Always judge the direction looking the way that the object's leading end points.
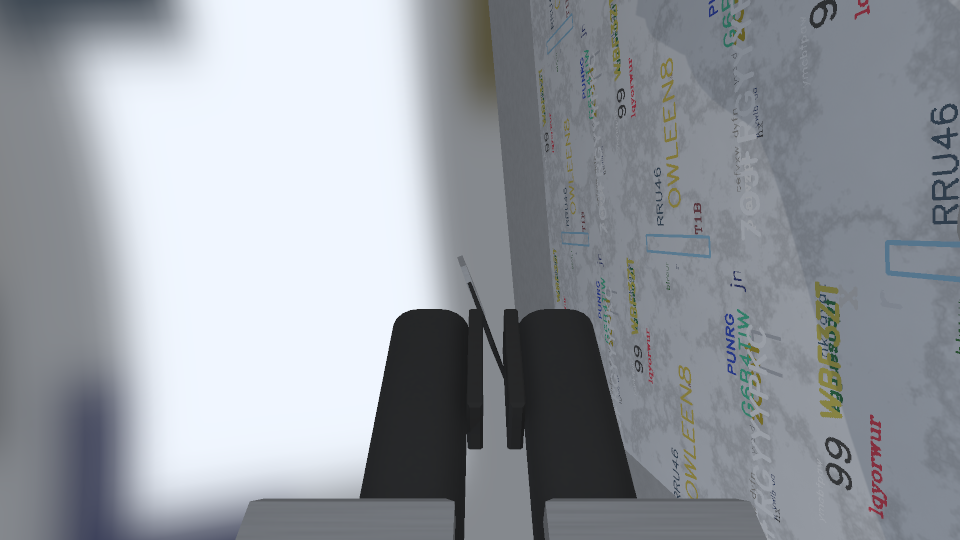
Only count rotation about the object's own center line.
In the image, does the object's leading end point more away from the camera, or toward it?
Away
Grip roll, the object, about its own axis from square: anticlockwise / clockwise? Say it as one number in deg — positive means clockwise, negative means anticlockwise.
-18
